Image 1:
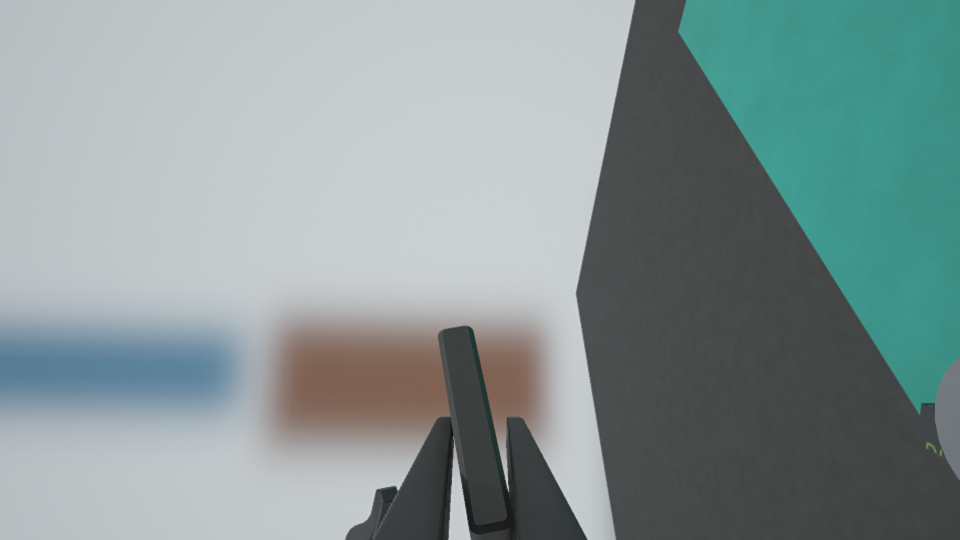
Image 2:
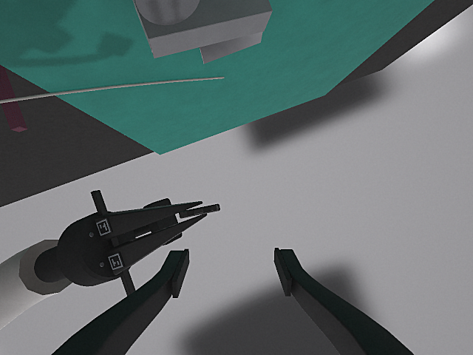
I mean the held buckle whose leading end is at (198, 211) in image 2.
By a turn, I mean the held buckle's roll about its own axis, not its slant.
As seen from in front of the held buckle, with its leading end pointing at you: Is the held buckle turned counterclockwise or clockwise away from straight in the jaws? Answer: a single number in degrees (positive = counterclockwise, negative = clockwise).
-10
